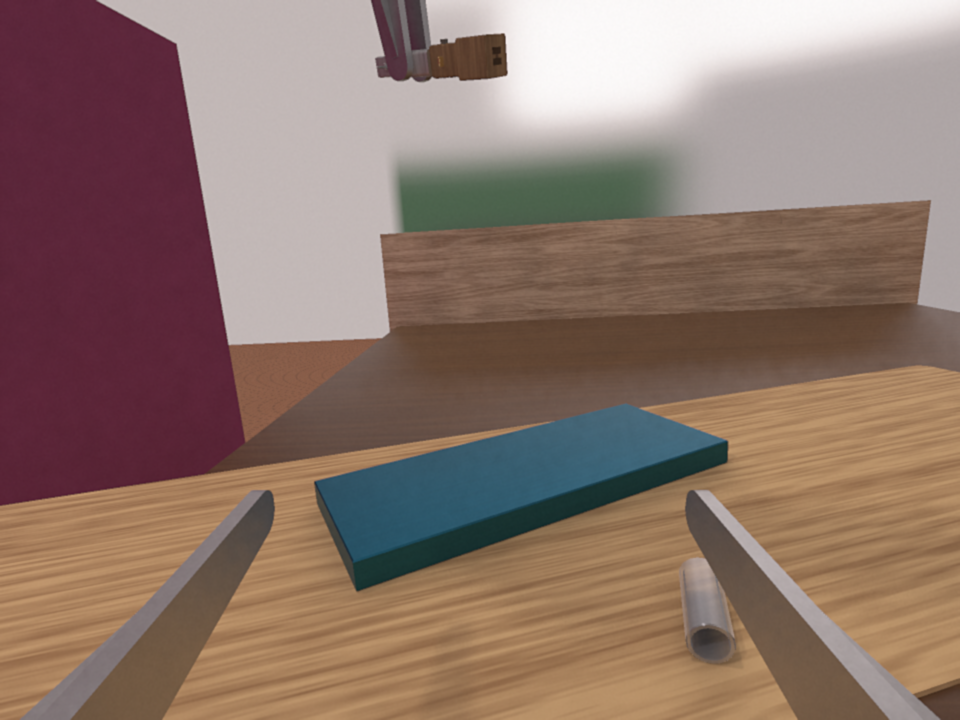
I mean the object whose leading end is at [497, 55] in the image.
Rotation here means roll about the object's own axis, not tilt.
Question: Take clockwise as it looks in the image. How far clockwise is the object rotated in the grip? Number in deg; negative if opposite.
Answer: -6
